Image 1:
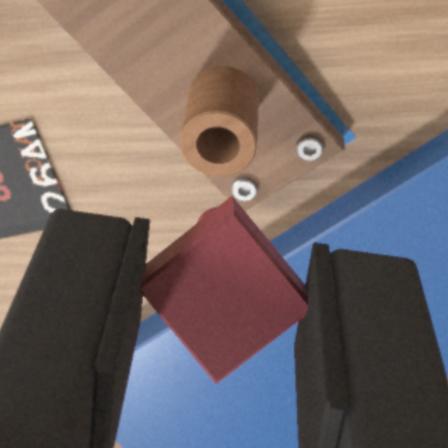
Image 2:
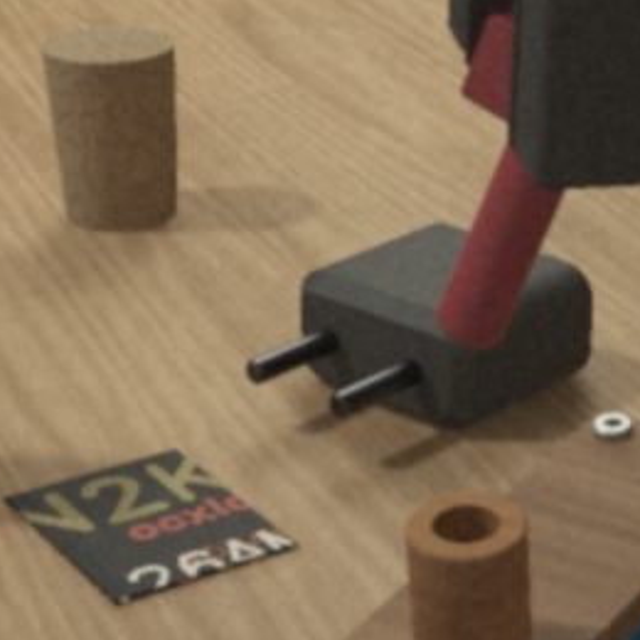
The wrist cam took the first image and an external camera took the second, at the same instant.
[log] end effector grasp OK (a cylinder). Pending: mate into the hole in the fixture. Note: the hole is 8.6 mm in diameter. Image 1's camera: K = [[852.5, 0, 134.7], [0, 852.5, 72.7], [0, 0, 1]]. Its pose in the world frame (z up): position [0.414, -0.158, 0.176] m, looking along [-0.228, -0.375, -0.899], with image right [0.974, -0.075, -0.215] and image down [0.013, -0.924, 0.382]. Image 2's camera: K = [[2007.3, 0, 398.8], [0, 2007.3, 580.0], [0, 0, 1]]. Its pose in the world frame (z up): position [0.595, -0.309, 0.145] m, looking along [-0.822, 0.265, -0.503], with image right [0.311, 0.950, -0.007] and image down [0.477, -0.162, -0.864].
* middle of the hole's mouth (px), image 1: (217, 145)
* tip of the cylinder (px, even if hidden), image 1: (219, 229)
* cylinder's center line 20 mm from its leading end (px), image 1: (222, 263)
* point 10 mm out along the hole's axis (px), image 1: (214, 174)
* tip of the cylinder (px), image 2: (465, 333)
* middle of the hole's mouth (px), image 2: (466, 524)
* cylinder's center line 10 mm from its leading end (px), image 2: (497, 256)
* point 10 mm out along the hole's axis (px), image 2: (462, 454)
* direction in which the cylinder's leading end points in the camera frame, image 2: [-0.35, 0.79, 0.51]
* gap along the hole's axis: 27 mm
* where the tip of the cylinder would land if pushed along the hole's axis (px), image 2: (475, 531)
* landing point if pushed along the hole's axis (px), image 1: (228, 143)
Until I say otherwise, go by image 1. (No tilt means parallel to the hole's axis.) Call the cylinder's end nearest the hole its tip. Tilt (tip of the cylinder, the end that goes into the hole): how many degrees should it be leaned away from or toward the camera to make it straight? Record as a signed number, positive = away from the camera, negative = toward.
-24°
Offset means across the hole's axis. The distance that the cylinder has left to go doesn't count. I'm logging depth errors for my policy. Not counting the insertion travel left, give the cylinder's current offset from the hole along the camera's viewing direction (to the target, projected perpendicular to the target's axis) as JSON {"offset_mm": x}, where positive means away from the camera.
{"offset_mm": -1}
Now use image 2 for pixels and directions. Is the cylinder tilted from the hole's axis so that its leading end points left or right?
left
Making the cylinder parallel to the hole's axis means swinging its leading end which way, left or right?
right
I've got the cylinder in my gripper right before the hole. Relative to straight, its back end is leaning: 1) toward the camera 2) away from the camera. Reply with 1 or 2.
2
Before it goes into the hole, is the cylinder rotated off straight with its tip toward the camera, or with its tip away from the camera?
It's rotated with its tip toward the camera.
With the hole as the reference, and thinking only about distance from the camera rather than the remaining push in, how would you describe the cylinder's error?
Closer to the camera than the target
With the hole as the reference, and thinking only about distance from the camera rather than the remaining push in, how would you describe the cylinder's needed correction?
Further from the camera
